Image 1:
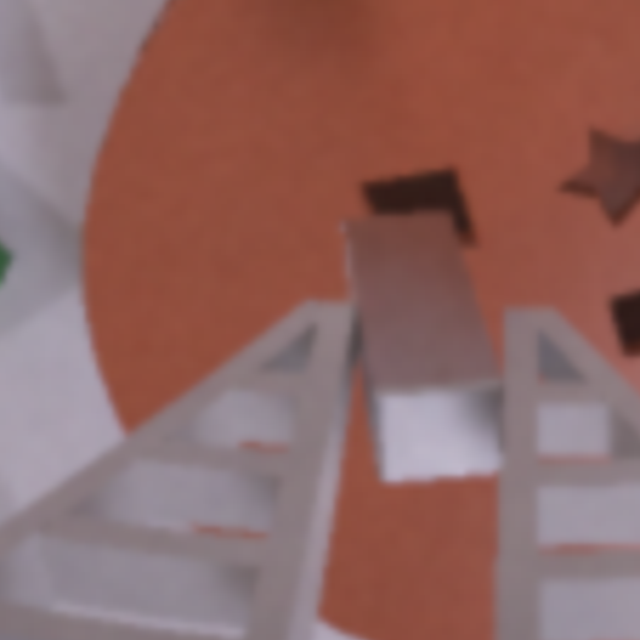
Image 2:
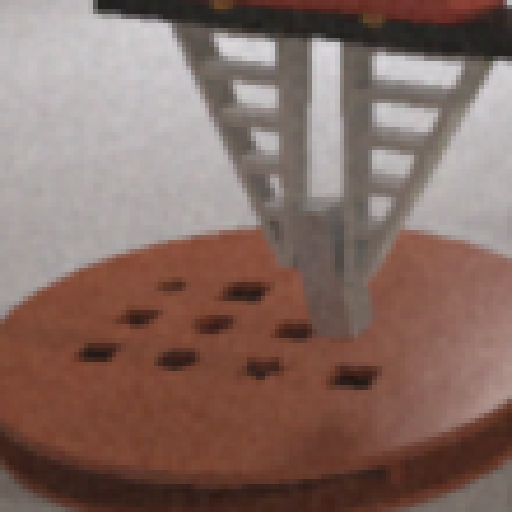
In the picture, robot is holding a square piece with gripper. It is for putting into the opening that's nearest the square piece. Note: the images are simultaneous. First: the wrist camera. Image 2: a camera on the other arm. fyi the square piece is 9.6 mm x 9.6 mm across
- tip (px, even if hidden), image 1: [397, 254]
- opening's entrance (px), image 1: [418, 215]
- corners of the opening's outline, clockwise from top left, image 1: [358, 185], [455, 168], [477, 243], [383, 259]
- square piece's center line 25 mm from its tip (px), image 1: [435, 410]
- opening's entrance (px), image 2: [352, 376]
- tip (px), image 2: [346, 330]
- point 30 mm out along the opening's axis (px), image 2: [341, 245]
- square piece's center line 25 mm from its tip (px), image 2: [319, 219]
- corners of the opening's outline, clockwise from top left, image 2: [338, 364], [380, 368], [367, 389], [323, 384]
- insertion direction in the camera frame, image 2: [0.10, 0.97, 0.24]
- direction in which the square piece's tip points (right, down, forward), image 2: [0.24, 0.95, 0.22]
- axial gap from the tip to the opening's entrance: 12.7 mm
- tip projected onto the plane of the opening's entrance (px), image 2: [350, 385]
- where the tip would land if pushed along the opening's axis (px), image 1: [399, 185]
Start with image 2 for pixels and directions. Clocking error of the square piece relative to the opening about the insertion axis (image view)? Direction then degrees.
CW 12 deg
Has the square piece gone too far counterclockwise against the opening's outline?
No
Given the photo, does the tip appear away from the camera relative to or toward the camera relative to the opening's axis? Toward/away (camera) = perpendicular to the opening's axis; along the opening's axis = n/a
toward
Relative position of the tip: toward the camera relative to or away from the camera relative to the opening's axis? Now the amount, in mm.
toward, 4.2 mm
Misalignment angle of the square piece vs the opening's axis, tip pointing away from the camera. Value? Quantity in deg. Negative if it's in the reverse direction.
0
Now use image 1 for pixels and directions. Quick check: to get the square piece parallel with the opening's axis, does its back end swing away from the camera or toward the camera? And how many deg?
away, 4°
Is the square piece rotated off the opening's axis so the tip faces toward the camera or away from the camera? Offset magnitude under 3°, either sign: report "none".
away
